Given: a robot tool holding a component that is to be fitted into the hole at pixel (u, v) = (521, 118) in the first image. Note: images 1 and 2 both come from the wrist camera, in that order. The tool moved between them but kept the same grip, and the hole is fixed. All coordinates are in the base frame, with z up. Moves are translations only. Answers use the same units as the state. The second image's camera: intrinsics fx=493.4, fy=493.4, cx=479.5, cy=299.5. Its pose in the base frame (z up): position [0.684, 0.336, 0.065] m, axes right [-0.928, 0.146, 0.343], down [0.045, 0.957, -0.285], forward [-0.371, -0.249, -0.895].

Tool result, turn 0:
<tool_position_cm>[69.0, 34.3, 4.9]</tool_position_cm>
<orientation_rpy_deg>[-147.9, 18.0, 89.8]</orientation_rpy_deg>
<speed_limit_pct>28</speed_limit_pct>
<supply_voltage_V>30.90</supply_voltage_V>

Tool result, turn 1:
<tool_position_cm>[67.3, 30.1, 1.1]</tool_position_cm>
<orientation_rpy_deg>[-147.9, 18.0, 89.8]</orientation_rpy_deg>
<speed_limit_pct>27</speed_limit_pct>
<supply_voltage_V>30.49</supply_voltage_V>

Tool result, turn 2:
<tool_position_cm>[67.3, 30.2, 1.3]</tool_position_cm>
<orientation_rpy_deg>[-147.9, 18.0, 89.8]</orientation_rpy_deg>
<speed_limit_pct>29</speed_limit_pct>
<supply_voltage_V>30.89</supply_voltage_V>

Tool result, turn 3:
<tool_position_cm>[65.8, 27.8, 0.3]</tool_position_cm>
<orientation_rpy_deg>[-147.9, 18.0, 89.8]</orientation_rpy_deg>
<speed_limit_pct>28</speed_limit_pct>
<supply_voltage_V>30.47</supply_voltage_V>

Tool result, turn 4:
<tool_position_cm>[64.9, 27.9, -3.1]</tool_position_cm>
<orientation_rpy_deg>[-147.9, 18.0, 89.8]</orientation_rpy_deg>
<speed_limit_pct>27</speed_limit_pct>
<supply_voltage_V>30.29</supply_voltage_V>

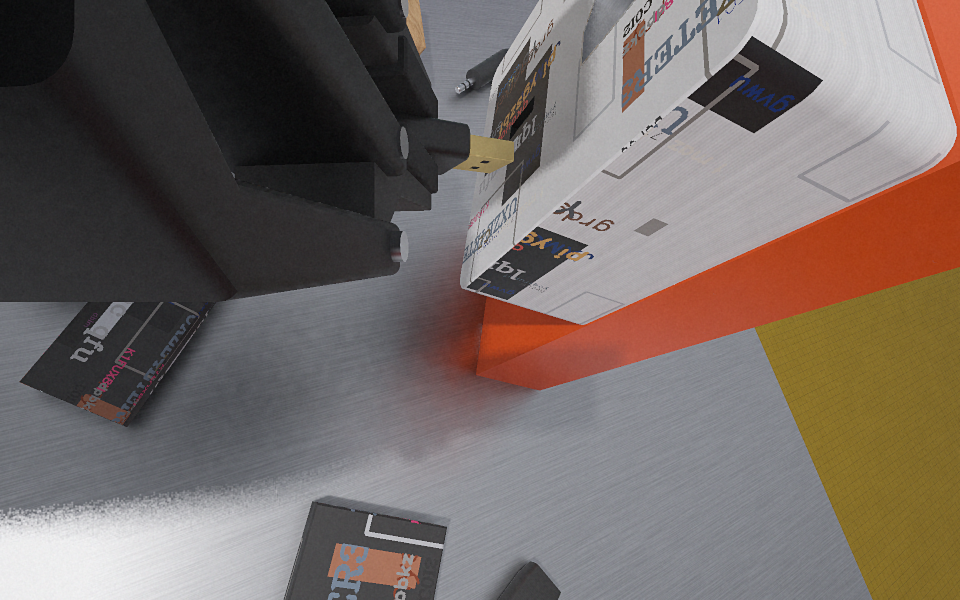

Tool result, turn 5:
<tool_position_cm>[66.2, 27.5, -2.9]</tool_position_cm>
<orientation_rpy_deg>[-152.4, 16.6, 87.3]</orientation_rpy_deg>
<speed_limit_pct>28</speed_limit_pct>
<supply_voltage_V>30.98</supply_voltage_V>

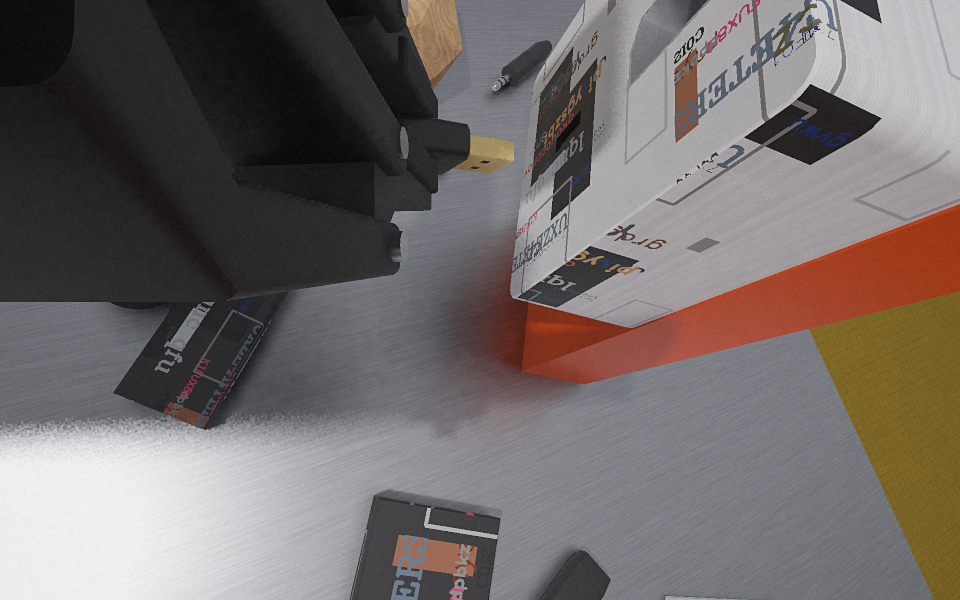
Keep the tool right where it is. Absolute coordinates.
[66.2, 27.5, -2.9]

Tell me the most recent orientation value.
[-152.4, 16.6, 87.3]

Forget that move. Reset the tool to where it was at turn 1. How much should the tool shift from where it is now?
[1.1, 2.6, 4.0]
